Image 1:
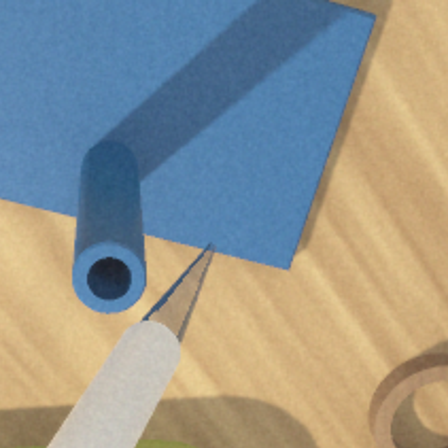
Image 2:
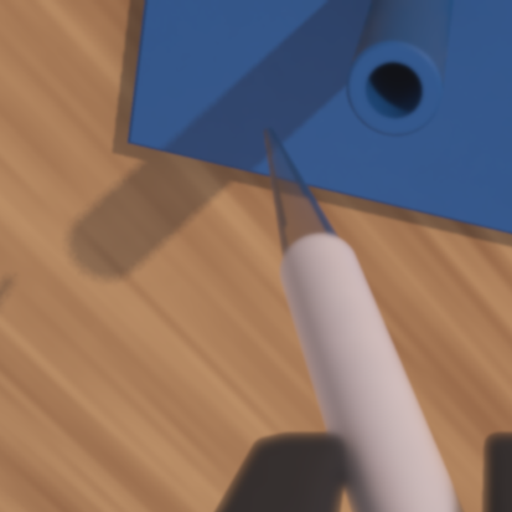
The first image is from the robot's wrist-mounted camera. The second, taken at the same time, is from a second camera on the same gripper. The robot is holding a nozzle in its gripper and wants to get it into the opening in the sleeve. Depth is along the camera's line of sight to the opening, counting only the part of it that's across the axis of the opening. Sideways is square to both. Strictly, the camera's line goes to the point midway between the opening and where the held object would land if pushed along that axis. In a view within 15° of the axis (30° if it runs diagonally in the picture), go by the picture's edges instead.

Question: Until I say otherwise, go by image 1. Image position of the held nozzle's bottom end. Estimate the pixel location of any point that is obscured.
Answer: (211, 247)

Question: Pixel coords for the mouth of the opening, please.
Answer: (109, 279)

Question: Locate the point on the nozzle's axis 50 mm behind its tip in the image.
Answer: (135, 374)

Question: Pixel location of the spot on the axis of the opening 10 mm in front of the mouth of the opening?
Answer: (109, 302)

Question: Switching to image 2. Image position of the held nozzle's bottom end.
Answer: (268, 132)

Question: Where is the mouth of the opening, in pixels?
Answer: (394, 90)

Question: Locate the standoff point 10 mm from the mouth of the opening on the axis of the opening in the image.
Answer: (388, 116)

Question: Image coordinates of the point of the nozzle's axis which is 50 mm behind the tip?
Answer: (330, 302)

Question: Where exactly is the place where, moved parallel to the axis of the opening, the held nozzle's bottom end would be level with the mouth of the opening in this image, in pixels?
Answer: (269, 131)

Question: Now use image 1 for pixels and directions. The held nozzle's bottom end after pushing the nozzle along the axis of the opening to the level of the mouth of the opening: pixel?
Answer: (211, 246)

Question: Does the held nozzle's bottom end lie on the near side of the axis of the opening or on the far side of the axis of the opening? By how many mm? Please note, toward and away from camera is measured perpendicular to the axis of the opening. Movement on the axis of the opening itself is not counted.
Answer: Near side, 3.1 mm

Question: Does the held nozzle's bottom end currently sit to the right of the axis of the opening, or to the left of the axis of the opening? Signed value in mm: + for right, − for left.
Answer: 16.3

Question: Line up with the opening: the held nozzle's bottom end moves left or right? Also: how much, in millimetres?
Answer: Left, 16.3 mm

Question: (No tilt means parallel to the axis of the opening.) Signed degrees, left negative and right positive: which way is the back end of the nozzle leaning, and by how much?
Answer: -14.4°

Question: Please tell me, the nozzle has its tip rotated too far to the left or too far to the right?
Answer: Too far to the right.

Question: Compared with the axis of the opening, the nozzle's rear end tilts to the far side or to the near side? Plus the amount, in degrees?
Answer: Near side, 2.5 deg

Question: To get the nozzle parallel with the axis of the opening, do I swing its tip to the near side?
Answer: Yes
